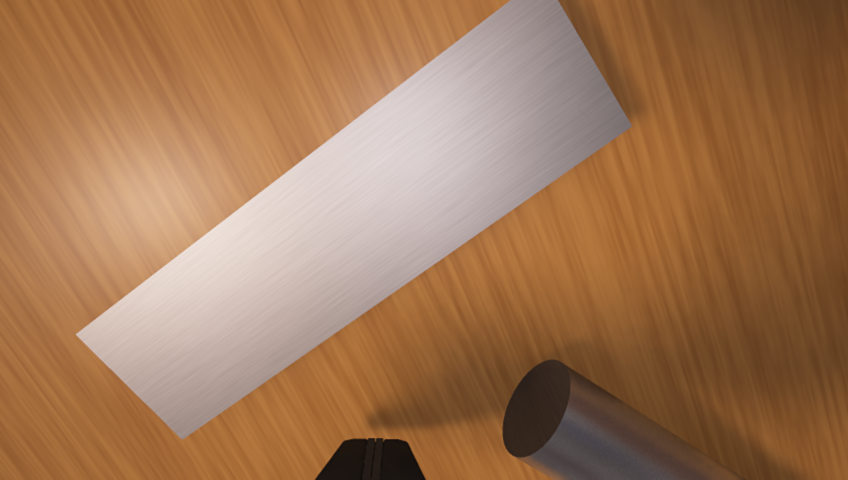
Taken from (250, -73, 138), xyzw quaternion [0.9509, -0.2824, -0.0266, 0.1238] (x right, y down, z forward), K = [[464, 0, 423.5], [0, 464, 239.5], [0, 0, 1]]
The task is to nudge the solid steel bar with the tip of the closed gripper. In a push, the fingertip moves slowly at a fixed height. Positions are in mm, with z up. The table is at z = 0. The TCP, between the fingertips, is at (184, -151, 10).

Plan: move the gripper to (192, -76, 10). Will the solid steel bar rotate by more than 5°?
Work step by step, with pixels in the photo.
The push goes from (375, 445) to (250, 242).
In the photo, it goes mostly up.
The center of mass is at (346, 226).
The push's line passes left of the center of mass.
Pushing up, left of the center of mass, turns it clockwise.
Answer: Yes

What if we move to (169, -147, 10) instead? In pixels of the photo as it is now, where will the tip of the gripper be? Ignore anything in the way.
(330, 457)

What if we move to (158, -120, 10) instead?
(252, 414)

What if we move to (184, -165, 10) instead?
(399, 474)

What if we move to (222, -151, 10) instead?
(477, 386)

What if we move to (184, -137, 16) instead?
(346, 425)
